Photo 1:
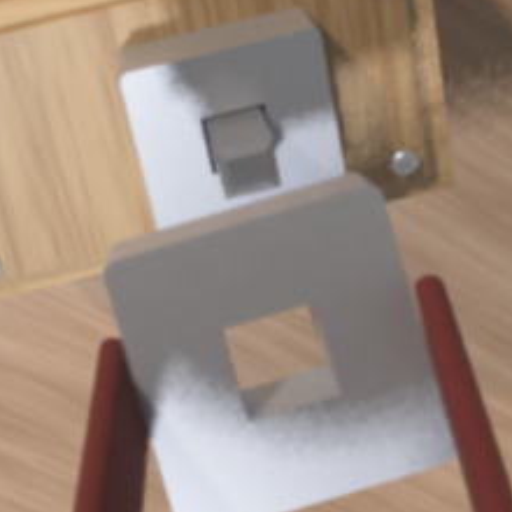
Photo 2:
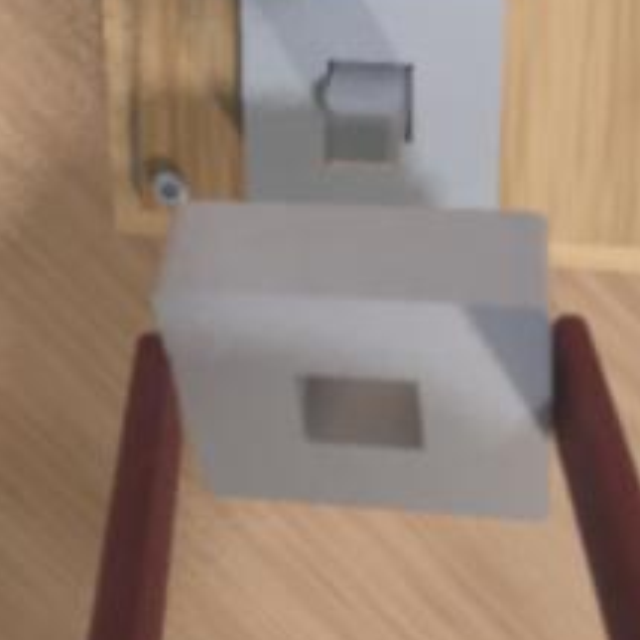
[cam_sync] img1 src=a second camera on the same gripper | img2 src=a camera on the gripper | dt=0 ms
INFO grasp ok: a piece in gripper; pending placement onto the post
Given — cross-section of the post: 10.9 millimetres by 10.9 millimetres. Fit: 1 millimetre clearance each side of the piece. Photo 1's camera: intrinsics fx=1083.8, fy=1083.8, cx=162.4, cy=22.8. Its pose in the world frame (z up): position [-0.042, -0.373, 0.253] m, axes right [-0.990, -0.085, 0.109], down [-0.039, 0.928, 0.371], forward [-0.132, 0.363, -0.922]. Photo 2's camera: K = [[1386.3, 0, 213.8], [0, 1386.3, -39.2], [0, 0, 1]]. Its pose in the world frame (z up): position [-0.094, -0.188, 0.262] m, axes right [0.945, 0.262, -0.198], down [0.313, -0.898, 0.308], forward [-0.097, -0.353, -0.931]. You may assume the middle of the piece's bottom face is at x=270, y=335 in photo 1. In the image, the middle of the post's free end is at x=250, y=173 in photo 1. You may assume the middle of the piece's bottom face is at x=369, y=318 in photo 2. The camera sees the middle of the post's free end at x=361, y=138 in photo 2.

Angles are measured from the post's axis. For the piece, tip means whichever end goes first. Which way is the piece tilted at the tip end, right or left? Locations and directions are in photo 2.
Left
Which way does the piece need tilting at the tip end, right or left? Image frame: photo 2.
Right
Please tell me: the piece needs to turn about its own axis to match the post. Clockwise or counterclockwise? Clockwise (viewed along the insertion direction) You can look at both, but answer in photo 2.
Clockwise
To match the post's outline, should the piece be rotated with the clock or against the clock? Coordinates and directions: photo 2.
with
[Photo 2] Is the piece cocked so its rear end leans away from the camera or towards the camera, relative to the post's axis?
Away
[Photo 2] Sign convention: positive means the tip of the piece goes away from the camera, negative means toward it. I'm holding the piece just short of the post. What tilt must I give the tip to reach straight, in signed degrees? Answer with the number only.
22
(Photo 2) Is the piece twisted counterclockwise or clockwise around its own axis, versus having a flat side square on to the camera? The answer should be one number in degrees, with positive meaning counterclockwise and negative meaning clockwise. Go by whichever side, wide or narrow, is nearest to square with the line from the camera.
8
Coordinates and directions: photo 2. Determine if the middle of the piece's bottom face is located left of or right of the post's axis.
Right
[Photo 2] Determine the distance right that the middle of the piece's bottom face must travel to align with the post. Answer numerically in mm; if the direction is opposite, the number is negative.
-5
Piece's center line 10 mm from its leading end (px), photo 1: x=279, y=357
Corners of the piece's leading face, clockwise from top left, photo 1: x=103, y=245, x=361, y=168, x=436, y=425, x=179, y=503
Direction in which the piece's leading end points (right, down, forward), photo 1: [-0.02, -0.01, 1.00]
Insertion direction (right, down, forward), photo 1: [-0.11, -0.37, 0.92]
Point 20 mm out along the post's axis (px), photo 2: x=345, y=204
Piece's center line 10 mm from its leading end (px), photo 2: x=361, y=396
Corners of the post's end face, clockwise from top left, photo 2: x=334, y=112, x=388, y=115, x=387, y=164, x=334, y=160
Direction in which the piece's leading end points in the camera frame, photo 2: [0.17, -0.64, 0.75]
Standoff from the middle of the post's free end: 46 mm
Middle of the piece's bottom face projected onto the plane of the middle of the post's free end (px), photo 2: x=399, y=143
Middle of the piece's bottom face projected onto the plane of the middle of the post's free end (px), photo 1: x=221, y=178
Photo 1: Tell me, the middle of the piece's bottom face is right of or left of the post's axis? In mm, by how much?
5 mm left
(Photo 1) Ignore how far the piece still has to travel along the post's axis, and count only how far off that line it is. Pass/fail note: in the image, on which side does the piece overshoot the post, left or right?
Left
